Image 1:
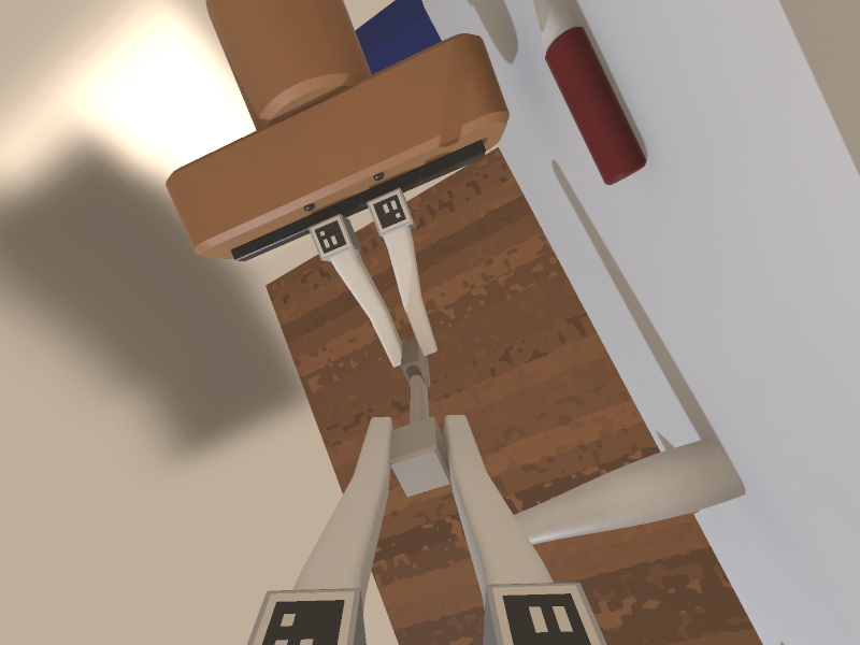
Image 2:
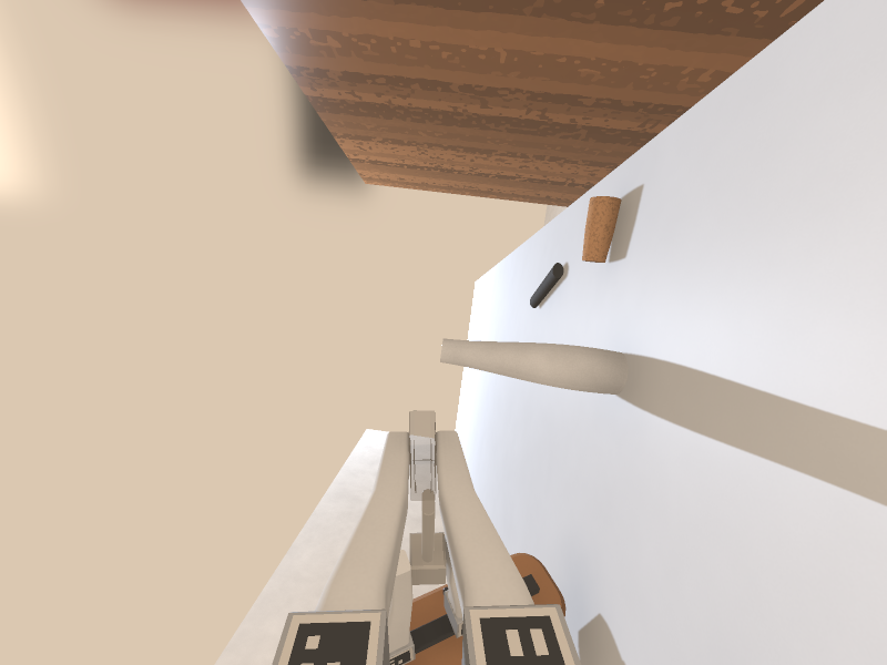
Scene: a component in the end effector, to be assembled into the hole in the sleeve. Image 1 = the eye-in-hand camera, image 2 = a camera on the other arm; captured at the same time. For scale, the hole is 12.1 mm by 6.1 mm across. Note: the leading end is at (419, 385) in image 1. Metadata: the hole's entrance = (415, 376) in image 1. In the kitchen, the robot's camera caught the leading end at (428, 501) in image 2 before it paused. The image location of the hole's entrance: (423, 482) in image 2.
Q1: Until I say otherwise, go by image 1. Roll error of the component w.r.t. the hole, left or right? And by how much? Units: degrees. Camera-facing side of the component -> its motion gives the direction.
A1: 0°
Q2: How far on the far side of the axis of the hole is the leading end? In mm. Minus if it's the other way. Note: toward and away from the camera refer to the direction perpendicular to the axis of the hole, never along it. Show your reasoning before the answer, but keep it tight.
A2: Image 1: leading end at (419, 385), hole at (415, 376)
Image 2: leading end at (428, 501), hole at (423, 482)
Let g be the gap along the axis, d the offset away from image 1's camera, and s the offset to the right in image 1
s ≈ 1.4 mm
In image 1 it looks 3.7 mm out along the axis: 0.47 g + 0.88 d - 0.01 s = 3.7
In image 2 it looks 6.6 mm out along the axis: 0.59 g - 0.76 d - 0.29 s = 6.6
Solving: g = 10.3 mm, d = -1.3 mm
=> -1.3
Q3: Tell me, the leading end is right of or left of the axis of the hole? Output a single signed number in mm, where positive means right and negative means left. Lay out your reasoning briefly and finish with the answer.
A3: Leading end at (419, 385), hole at (415, 376)
Gap along the axis ≈ 10.3 mm
Pushed straight in, it lands at (418, 373)
Its miss has a component of 3.2 px right
Scale that way ≈ 2.22 px/mm
Offset = 3.2 / 2.22 = 1.4 mm
=> 1.4
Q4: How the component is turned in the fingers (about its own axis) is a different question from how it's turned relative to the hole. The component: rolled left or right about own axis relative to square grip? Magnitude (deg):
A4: left, 20°
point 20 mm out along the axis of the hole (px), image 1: (416, 400)
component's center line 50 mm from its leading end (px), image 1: (421, 471)
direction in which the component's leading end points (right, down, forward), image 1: [0.00, -0.37, 0.93]
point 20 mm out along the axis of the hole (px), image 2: (423, 514)
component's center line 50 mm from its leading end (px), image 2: (427, 565)
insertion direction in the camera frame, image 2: [0.00, -0.83, -0.55]
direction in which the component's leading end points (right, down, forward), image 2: [0.01, -0.82, -0.57]
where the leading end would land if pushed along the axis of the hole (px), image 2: (428, 484)
